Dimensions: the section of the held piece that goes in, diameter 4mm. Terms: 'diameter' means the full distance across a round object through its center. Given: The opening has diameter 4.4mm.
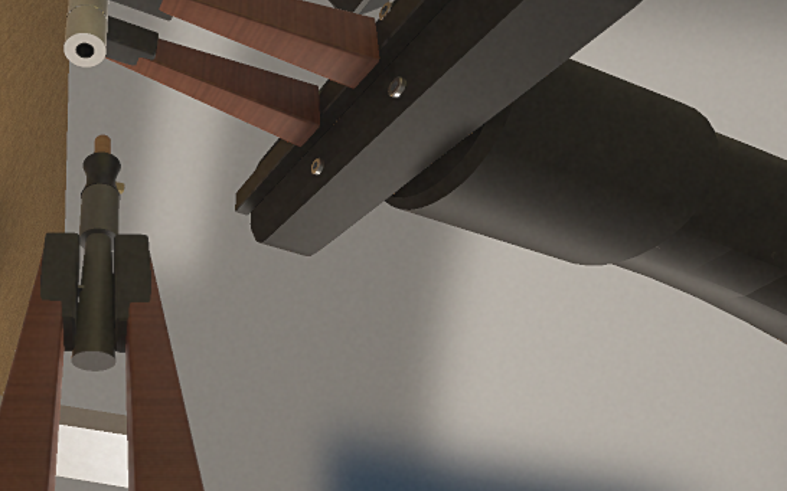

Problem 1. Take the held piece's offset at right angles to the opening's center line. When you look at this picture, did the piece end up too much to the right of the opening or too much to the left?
right
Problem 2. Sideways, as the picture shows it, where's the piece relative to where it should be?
Too far right
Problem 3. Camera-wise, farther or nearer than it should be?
Farther
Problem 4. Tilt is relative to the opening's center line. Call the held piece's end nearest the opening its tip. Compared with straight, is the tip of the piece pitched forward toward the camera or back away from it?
The tip is pitched back away from the camera.
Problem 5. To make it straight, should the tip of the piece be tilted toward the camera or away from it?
The tip should be tilted 9° toward the camera.
